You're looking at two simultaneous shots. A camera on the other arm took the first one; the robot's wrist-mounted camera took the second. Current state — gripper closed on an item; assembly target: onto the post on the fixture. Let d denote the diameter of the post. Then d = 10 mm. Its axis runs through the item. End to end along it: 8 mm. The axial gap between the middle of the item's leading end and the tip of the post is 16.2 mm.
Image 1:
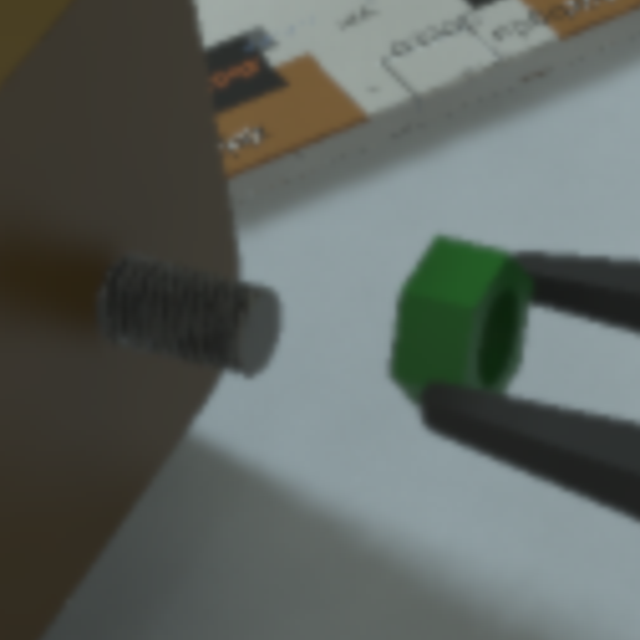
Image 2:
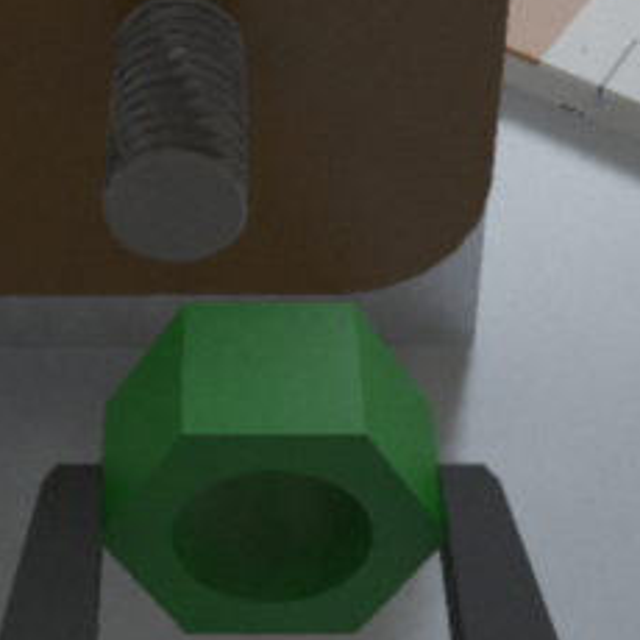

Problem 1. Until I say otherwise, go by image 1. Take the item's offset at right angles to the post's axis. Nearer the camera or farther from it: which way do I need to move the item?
Nearer the camera.

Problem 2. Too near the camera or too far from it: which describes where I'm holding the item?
Too far from it.

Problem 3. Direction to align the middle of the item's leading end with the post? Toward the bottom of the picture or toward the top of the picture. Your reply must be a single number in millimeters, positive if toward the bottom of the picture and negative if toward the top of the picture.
+5.3
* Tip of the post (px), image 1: [262, 333]
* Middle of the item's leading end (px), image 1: [423, 320]
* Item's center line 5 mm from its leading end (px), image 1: [467, 330]
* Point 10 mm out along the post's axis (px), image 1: [348, 354]
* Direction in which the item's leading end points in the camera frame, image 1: [-0.93, -0.23, 0.27]
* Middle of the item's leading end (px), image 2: [267, 400]
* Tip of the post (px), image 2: [175, 211]
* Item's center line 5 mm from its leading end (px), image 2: [270, 478]
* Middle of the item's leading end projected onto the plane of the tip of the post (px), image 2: [259, 190]
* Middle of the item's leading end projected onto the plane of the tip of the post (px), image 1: [283, 286]
